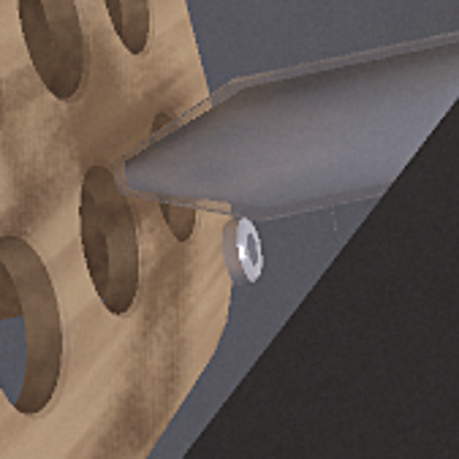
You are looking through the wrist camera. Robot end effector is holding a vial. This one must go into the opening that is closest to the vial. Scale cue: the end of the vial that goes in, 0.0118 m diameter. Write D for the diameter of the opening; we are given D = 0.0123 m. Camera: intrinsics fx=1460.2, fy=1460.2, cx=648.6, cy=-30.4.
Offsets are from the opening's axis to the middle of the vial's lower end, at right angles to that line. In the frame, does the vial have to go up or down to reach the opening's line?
It has to go down in the frame.
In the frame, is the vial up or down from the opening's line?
It's up from the line in the frame.
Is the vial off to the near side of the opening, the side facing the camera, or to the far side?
near
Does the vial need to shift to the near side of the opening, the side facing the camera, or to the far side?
far
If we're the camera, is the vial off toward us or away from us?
toward us
